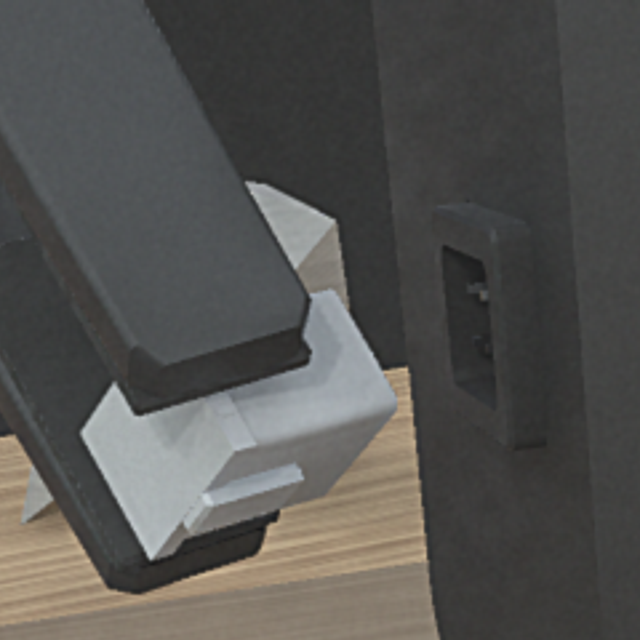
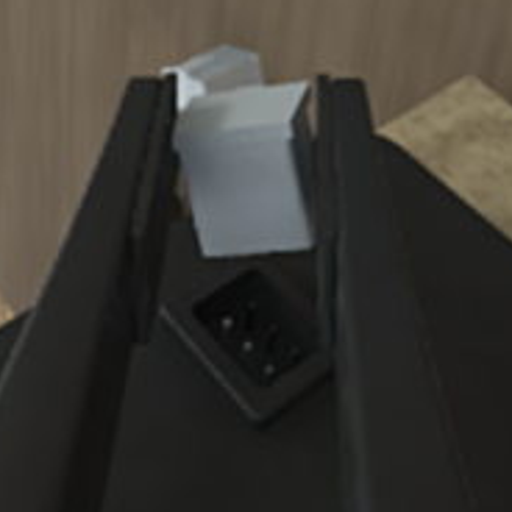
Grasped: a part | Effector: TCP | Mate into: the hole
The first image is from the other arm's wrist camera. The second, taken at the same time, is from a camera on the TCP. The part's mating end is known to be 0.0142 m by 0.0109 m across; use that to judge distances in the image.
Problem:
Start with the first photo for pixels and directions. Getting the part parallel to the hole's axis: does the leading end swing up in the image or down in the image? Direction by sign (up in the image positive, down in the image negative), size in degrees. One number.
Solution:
-5

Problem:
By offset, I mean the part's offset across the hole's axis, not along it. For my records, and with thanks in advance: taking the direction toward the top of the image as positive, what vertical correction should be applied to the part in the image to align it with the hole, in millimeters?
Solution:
+3.8 mm

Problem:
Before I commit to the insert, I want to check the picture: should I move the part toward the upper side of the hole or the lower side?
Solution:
Move it toward the upper side in the picture.

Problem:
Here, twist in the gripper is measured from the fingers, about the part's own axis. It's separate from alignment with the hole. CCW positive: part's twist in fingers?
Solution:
-13°

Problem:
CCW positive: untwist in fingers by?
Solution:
+13°

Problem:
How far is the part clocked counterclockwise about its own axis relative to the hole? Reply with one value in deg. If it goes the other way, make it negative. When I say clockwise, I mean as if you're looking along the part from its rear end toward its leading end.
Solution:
37

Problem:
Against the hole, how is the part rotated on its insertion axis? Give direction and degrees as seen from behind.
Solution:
Anticlockwise 37°

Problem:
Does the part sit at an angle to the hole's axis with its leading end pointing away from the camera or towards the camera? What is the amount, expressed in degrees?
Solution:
Away, 28 deg

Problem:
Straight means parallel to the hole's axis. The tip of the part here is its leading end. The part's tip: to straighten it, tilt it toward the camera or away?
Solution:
Toward, by 28°.

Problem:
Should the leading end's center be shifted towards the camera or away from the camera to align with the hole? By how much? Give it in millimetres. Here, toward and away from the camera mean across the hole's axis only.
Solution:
Away, 3.0 mm

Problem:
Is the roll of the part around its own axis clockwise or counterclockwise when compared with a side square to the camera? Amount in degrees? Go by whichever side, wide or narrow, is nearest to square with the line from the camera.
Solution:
Counterclockwise, 24 deg
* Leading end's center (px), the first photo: (328, 395)
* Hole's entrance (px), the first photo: (468, 325)
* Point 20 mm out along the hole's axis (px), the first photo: (218, 360)
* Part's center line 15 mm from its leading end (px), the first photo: (171, 437)
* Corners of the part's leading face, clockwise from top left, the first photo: (334, 283), (404, 404), (322, 501), (257, 386)
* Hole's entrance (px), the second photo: (258, 325)
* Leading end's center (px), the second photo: (268, 230)
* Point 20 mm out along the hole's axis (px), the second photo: (273, 220)
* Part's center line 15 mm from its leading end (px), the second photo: (240, 119)
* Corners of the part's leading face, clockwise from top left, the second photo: (226, 213), (331, 202), (314, 249), (202, 259)
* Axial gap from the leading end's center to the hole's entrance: 12.4 mm
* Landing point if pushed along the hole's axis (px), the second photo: (259, 293)
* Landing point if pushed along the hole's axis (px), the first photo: (483, 373)
